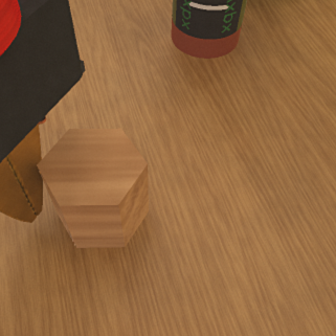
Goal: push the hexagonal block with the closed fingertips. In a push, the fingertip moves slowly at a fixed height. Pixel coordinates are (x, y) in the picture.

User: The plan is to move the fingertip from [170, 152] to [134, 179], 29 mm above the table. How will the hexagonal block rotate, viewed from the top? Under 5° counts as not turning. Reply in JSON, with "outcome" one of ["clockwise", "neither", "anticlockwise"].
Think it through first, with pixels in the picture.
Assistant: In the picture, it goes mostly left.
The center of mass is at [98, 190]. Projected to the push's height, it's at [95, 179].
The push's line passes below the center of mass.
Pushing left, below the center of mass, turns it clockwise.
Answer: {"outcome": "clockwise"}
